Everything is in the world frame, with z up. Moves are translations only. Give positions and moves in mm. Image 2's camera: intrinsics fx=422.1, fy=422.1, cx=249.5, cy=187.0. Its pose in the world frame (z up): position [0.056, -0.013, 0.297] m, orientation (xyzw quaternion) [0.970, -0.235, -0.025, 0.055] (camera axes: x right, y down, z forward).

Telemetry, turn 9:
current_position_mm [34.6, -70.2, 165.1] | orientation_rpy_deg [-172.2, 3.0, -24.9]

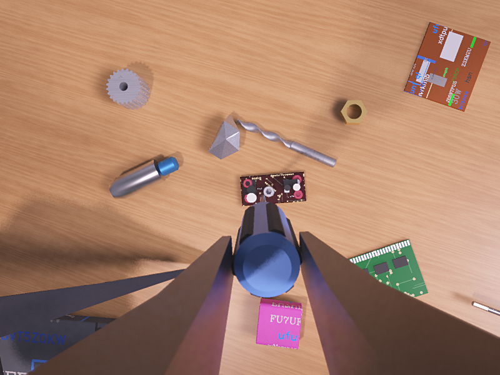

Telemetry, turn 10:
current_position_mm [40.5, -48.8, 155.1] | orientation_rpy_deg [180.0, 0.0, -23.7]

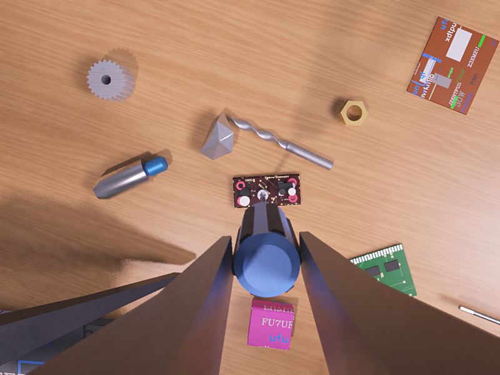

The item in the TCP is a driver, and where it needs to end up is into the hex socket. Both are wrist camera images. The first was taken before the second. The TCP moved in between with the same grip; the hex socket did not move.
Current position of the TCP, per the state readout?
[40.5, -48.8, 155.1]
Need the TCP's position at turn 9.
[34.6, -70.2, 165.1]
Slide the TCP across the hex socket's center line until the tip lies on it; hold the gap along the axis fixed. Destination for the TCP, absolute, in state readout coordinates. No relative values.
[40.6, -48.8, 155.1]
